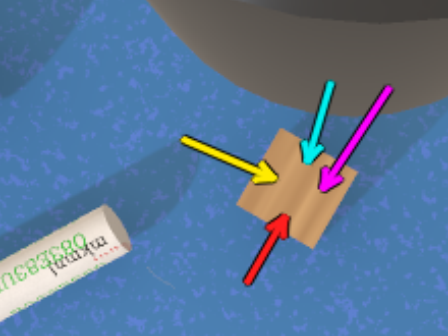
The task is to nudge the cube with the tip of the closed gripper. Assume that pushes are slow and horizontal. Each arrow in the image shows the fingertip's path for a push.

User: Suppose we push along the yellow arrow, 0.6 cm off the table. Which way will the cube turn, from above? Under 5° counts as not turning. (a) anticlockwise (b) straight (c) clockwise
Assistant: b
